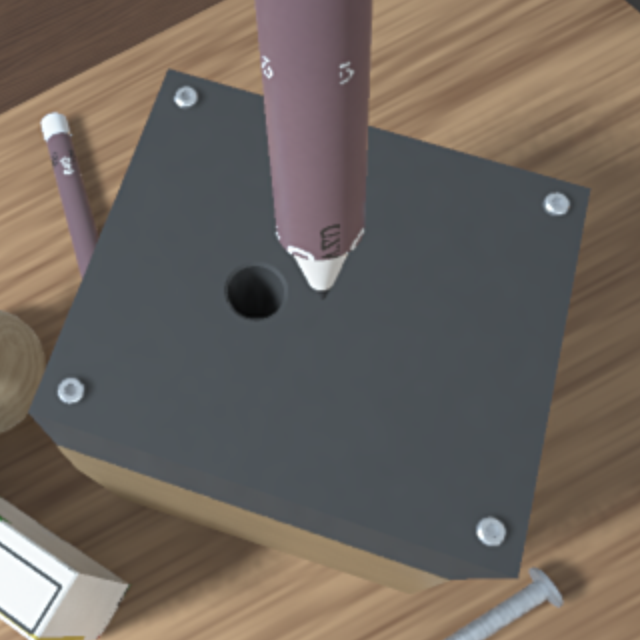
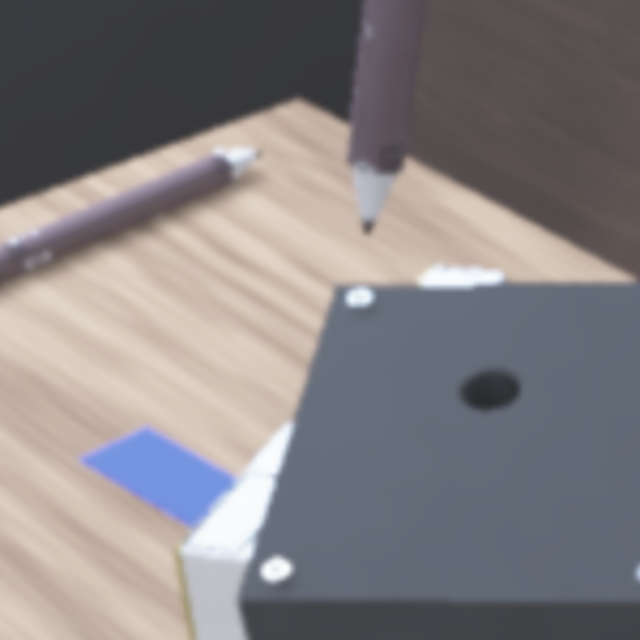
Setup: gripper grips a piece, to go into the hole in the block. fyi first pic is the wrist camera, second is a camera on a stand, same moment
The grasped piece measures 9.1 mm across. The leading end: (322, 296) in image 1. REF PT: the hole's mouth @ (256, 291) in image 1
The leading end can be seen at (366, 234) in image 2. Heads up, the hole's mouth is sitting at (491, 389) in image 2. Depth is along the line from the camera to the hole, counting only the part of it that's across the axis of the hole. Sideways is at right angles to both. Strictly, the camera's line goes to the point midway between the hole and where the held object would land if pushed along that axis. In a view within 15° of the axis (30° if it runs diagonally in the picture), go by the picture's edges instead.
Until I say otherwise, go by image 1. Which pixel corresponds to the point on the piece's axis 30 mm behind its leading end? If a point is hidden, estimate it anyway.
(316, 87)
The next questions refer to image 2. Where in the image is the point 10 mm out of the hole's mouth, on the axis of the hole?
(482, 341)
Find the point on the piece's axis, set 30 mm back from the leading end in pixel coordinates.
(389, 53)
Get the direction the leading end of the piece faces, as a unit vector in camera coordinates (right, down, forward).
[-0.16, 0.87, 0.46]
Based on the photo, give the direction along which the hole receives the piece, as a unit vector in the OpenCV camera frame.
[0.10, 0.75, 0.65]
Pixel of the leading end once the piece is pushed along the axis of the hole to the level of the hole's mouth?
(403, 422)
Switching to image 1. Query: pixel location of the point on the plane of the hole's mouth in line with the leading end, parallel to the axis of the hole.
(281, 377)
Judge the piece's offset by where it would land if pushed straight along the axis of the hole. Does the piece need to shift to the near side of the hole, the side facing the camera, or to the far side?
far
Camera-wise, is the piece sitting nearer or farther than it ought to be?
nearer
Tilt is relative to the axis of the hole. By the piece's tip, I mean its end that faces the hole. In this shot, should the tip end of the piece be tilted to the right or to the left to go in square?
It should be tilted to the left.
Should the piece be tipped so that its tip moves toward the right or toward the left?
Its tip should move toward the left.
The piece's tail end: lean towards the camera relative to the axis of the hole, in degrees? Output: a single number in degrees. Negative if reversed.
-13
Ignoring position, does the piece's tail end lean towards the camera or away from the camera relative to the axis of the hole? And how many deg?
Away, 13°
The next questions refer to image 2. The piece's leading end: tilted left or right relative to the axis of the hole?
Left
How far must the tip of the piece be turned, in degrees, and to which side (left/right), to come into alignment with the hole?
17 degrees, right
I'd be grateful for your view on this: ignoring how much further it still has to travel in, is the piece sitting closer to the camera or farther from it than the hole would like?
closer
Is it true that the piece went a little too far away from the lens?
No
